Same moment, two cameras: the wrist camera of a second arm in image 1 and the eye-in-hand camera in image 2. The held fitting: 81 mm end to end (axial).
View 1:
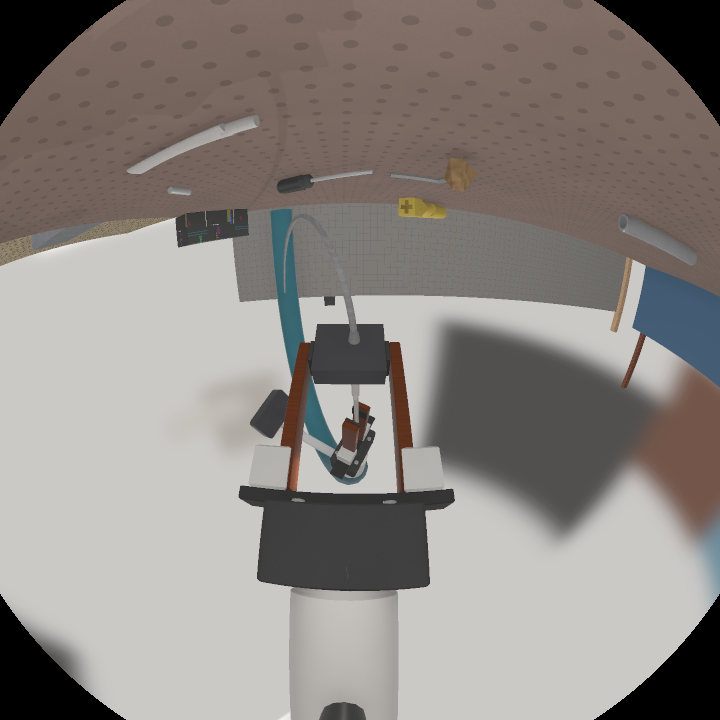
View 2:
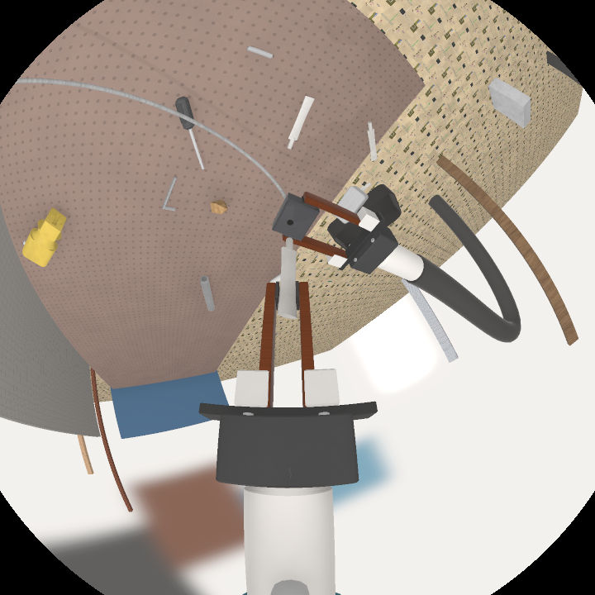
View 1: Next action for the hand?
It's lined up and straight, so guide it straight in.
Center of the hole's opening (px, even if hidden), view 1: (354, 356)
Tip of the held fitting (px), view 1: (355, 382)
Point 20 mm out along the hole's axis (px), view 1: (355, 374)
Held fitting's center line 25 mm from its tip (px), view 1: (355, 398)
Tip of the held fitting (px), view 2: (289, 240)
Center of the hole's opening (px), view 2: (290, 222)
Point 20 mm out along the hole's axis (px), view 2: (289, 233)
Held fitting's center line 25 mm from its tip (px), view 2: (288, 258)
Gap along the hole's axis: 29.8 mm
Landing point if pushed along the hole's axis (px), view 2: (290, 222)
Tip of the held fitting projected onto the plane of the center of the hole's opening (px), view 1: (354, 357)
